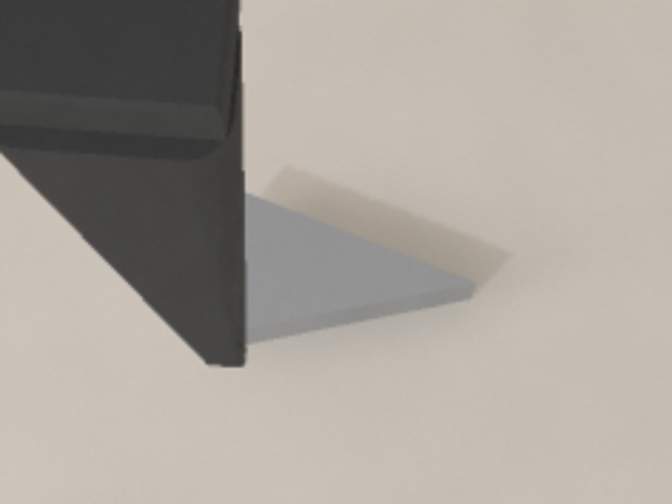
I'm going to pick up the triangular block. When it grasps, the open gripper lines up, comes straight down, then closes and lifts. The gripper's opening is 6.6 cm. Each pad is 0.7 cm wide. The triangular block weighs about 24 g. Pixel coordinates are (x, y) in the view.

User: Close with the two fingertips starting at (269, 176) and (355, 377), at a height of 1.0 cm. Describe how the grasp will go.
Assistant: It slips out of the fingers as they lift.
